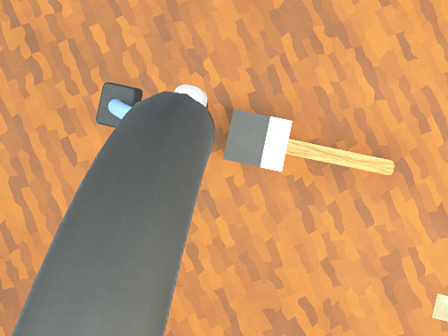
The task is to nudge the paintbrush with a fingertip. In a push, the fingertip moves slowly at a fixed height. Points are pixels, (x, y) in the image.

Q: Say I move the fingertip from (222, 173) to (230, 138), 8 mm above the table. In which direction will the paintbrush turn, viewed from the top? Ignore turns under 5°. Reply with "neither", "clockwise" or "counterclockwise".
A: clockwise
